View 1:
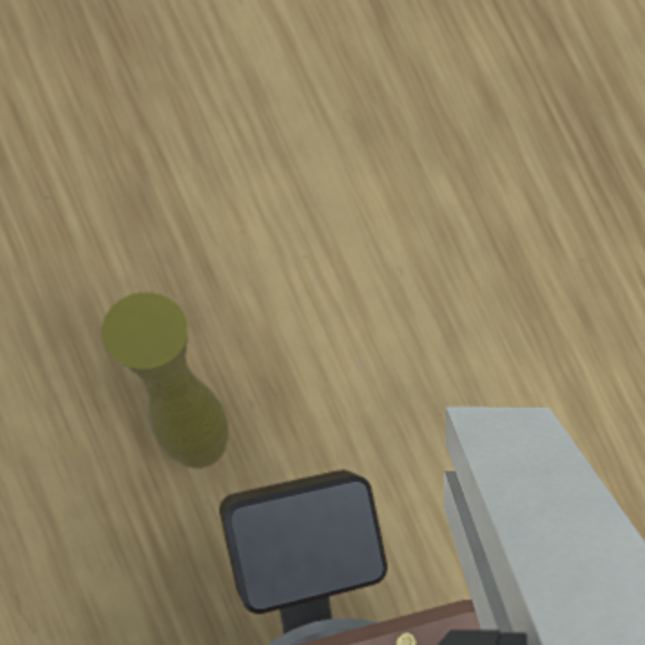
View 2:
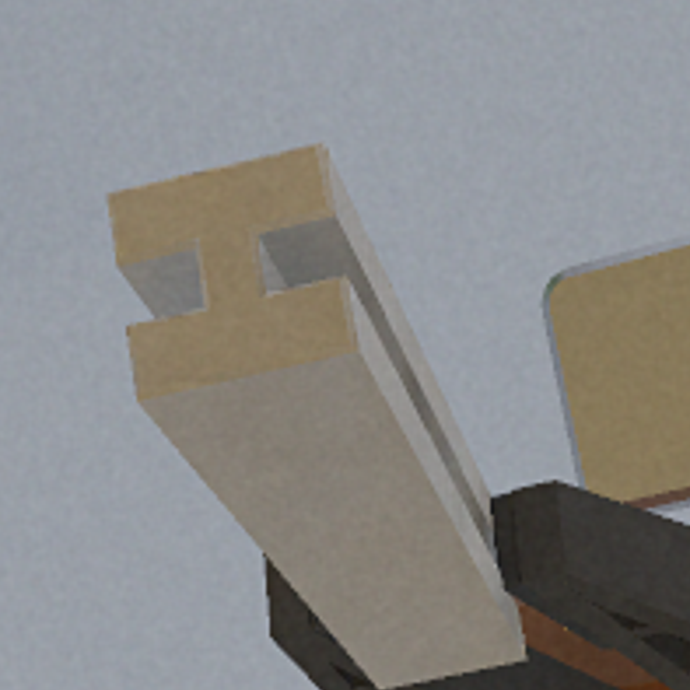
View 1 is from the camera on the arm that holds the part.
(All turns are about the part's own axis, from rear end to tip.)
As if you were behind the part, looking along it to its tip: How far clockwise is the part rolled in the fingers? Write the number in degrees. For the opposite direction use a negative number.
4
